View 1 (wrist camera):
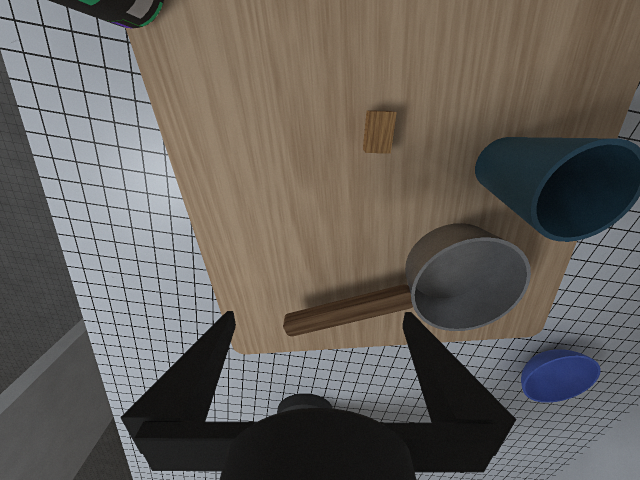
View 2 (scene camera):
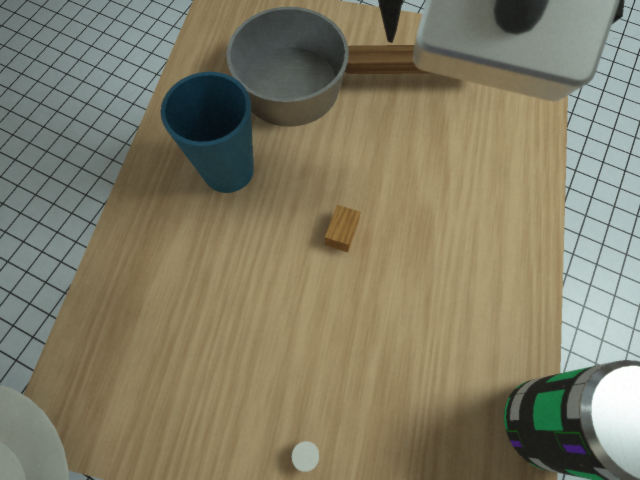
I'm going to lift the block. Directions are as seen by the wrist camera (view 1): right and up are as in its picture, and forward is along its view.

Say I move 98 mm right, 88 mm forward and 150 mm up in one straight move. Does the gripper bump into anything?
Yes.
